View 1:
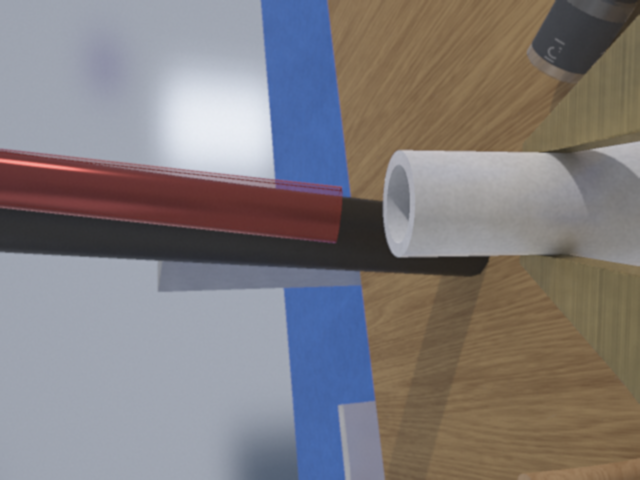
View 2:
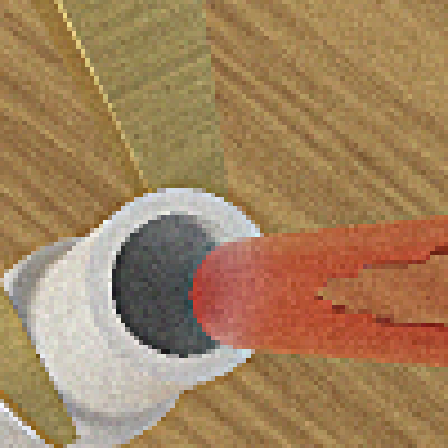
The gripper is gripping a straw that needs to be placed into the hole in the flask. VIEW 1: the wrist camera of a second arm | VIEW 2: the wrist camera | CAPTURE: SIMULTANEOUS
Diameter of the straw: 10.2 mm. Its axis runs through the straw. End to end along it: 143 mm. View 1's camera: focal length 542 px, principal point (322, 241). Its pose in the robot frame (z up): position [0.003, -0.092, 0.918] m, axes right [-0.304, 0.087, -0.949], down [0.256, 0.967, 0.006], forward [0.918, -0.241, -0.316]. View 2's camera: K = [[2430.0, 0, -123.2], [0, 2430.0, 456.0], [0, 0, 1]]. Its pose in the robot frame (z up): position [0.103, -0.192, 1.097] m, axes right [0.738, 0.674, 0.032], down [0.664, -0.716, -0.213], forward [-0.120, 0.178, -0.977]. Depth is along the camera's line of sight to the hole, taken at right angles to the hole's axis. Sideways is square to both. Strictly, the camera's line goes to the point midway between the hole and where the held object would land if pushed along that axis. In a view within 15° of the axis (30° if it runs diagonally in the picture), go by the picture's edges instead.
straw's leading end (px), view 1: (338, 214)
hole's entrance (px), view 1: (397, 204)
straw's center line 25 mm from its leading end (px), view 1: (198, 199)
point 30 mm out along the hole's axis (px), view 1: (224, 204)
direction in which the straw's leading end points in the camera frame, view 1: [0.99, 0.11, 0.06]
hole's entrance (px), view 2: (182, 285)
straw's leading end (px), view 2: (246, 294)
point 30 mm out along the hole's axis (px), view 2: (271, 231)
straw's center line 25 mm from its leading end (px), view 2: (316, 293)
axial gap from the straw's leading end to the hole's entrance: 10.0 mm
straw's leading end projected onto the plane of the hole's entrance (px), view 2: (217, 309)
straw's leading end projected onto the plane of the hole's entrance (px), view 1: (391, 214)

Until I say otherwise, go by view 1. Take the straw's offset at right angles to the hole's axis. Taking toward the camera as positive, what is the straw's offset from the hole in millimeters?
-3.6 mm

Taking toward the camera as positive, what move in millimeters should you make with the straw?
3.6 mm

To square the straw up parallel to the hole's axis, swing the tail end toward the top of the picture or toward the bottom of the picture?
down

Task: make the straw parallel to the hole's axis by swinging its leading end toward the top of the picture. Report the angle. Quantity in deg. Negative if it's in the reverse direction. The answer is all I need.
6

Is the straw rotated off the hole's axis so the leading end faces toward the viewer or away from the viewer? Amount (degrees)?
6 deg toward

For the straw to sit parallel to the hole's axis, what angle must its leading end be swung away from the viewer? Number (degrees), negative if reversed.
6

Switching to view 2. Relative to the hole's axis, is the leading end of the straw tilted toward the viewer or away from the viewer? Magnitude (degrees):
7 deg away
